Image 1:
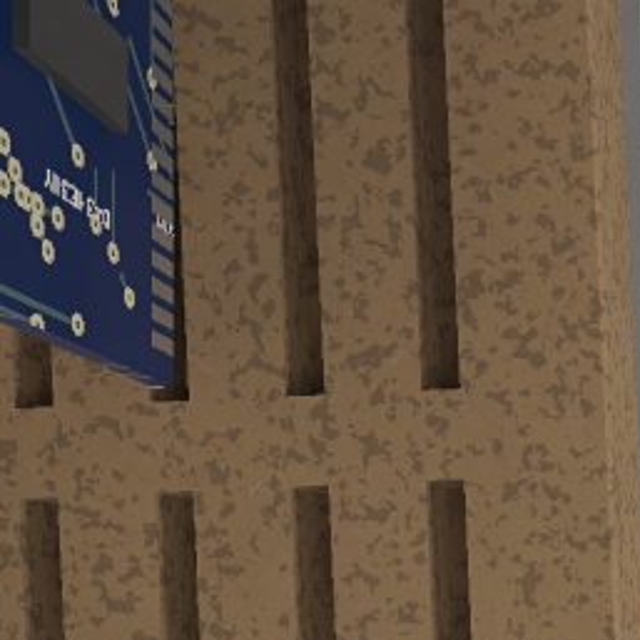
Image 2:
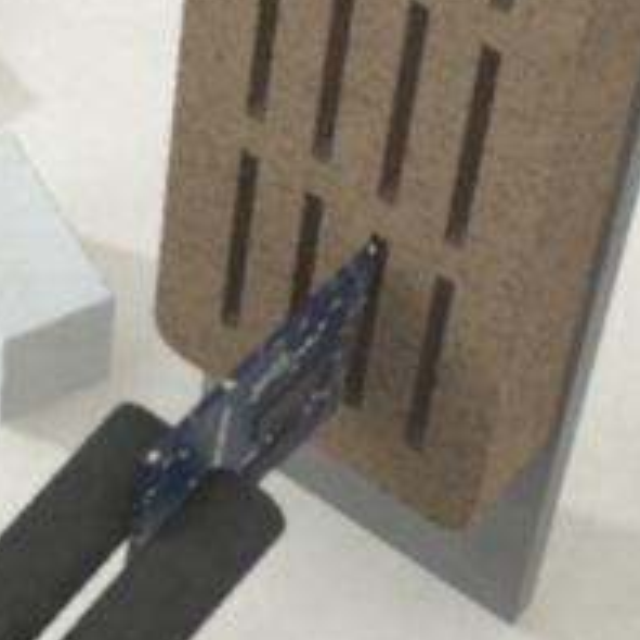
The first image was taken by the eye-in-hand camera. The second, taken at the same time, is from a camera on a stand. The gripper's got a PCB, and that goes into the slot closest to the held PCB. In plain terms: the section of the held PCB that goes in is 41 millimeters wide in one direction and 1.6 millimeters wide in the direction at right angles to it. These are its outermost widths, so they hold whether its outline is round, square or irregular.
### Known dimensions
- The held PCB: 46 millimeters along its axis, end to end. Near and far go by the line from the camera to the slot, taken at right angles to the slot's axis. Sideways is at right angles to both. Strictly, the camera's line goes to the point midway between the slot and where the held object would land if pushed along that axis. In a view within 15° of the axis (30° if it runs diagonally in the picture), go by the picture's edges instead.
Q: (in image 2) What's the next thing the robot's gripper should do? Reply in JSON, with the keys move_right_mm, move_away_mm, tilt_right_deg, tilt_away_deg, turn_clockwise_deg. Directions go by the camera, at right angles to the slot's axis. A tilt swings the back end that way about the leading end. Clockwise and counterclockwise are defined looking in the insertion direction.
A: {"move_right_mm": 1.0, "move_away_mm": -0.4, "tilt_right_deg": 4, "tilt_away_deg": -1, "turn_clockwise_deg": -3}
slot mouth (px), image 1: (157, 131)
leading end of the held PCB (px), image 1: (163, 123)
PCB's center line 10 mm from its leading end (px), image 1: (101, 65)
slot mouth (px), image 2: (364, 325)
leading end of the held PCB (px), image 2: (353, 327)
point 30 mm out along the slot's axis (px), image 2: (235, 472)
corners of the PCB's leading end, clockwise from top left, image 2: (368, 242), (377, 249), (338, 407), (330, 400)
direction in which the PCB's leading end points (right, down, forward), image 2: [0.65, -0.63, 0.43]
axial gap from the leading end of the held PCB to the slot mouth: 1.1 mm
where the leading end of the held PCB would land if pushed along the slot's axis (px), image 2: (358, 321)
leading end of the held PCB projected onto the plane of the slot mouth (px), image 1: (171, 129)
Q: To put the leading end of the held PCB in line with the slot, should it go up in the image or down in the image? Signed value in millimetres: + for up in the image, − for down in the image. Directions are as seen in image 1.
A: -0.8
